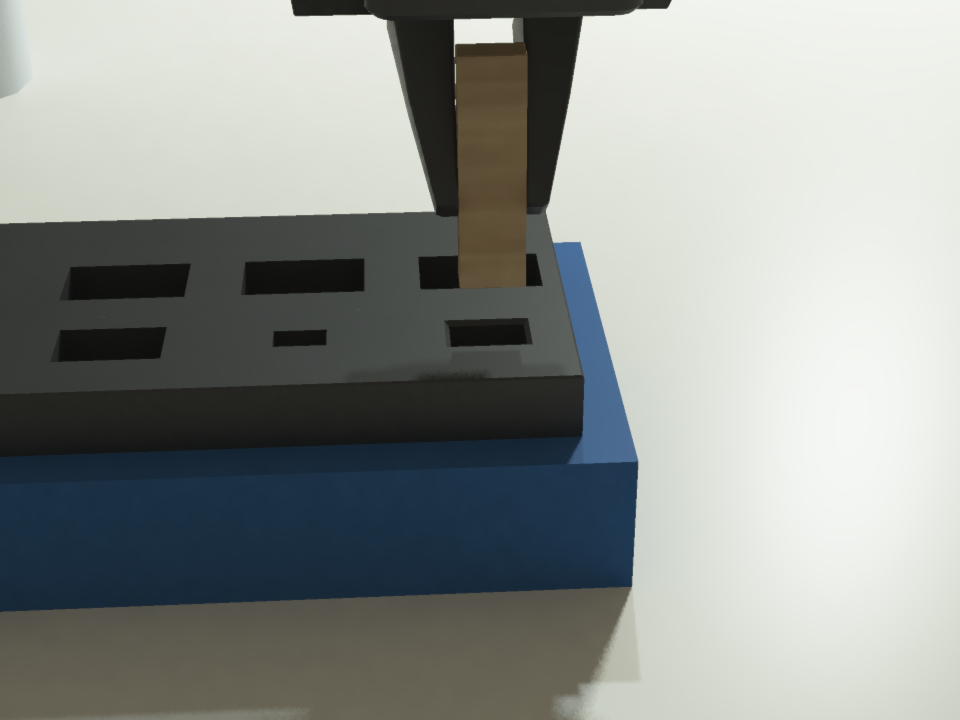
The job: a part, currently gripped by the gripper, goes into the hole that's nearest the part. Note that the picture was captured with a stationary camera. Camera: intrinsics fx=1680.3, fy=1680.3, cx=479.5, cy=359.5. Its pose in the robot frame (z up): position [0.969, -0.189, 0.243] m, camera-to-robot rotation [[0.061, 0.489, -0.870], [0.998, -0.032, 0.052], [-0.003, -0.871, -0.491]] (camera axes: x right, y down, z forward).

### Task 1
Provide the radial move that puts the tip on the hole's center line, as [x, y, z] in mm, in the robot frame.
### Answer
[0.0, -0.9, 0.0]

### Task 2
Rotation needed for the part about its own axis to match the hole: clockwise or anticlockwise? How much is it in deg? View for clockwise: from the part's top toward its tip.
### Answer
0 degrees

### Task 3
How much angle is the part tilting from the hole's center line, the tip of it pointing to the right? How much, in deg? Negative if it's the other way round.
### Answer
0

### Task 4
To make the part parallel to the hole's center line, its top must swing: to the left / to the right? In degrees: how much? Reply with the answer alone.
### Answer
0 degrees

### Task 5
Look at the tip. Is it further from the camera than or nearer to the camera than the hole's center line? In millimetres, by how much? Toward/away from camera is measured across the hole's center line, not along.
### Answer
0.0 mm

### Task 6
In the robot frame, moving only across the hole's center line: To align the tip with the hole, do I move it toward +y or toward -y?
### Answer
-y

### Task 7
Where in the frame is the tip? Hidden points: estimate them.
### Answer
(491, 280)

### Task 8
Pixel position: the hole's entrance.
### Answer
(487, 332)

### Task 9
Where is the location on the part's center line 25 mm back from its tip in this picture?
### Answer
(491, 182)

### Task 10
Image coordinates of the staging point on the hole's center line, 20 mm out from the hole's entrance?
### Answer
(487, 256)

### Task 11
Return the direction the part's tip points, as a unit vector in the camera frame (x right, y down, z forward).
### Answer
[0.01, 0.87, 0.49]

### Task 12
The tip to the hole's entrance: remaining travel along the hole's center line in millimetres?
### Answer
13.8 mm

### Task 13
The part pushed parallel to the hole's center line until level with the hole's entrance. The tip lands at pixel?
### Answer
(491, 332)

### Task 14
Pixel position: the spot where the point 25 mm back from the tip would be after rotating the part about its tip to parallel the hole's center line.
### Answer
(491, 182)
